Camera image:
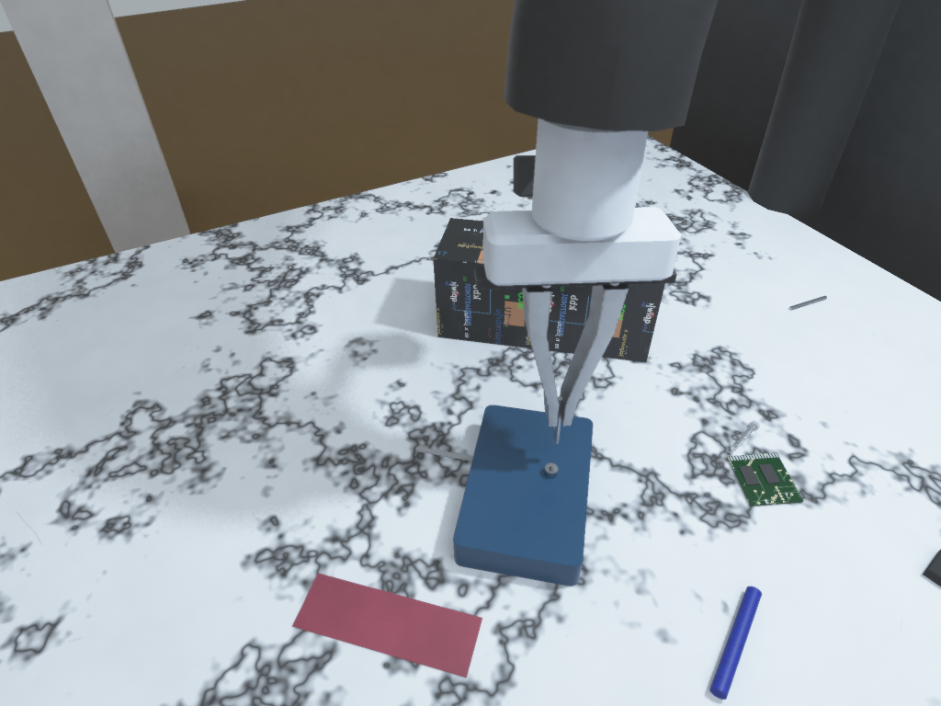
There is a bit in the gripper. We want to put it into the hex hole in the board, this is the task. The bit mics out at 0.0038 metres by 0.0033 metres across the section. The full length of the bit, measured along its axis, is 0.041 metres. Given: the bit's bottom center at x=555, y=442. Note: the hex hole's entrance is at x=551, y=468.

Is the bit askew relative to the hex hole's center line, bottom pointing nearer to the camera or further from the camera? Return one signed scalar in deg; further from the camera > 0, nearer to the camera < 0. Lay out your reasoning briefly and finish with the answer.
Bottom at x=555, y=442
30 mm back along its center line: x=558, y=410
If it were straight, that would be at x=559, y=409
The difference has a component of 0.6 px nearer to the camera
At about 1.24 px/mm, that's 0.6 / 1.24 = 0.5 mm
Its rear end leans asin(0.5 / 30) = 1° that way, so its bottom points further from the camera
Final answer: 1
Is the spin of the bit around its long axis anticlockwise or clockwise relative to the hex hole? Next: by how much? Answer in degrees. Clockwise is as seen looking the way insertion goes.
Hard to tell from this view: somewhere between 7 degrees anticlockwise and 55 degrees anticlockwise. I'd look again from closer, or from another side.
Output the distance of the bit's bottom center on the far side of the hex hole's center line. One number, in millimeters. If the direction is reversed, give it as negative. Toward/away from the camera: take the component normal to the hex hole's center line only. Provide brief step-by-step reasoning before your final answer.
Bottom at x=555, y=442, hex hole at x=551, y=468
Gap along the axis ≈ 13.4 mm
Pushed straight in, it lands at x=554, y=455
Its miss has a component of 13.0 px further from the camera
Scale that way ≈ 1.26 px/mm
Offset = 13.0 / 1.26 = 10.3 mm
Final answer: 10.3
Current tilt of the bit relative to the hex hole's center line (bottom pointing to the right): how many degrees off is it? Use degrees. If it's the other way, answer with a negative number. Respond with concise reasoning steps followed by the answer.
Bottom at x=555, y=442
30 mm back along its center line: x=558, y=410
If it were straight, that would be at x=559, y=409
The difference has a component of 0.8 px to the left
At about 1.7 px/mm, that's 0.8 / 1.7 = 0.5 mm
Its rear end leans asin(0.5 / 30) = 1° that way, so its bottom points to the right
Final answer: 1
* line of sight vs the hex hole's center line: 37 degrees
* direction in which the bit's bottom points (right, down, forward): [0.03, 0.74, 0.67]
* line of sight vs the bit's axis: 39 degrees
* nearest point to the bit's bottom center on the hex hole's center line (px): x=553, y=454
